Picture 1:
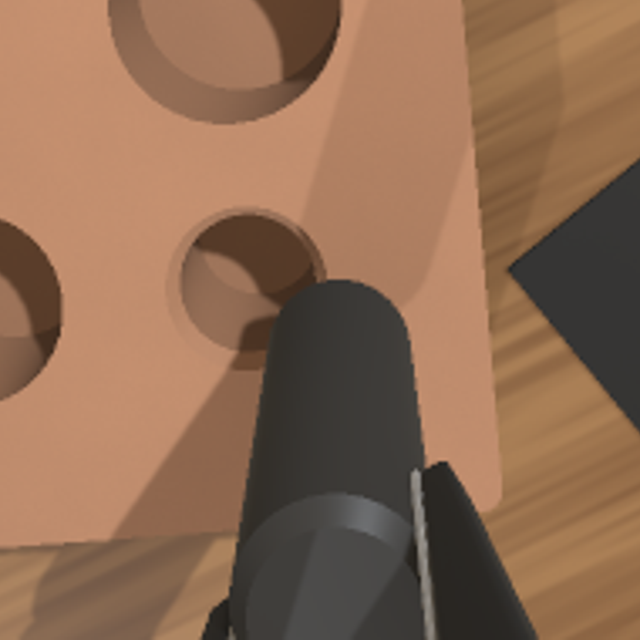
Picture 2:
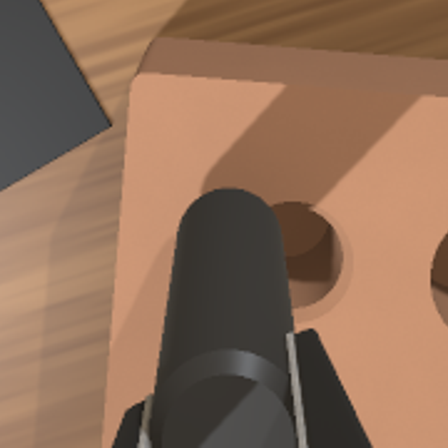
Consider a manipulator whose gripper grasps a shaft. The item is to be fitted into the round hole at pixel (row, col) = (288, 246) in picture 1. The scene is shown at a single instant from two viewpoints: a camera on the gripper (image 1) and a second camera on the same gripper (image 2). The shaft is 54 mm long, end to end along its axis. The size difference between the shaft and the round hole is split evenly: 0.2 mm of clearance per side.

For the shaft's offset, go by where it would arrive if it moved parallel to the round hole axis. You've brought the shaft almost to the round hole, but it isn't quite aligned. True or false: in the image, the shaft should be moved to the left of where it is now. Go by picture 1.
True

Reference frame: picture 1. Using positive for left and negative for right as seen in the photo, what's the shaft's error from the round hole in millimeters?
-15.8 mm

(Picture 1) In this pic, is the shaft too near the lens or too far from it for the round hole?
Too far
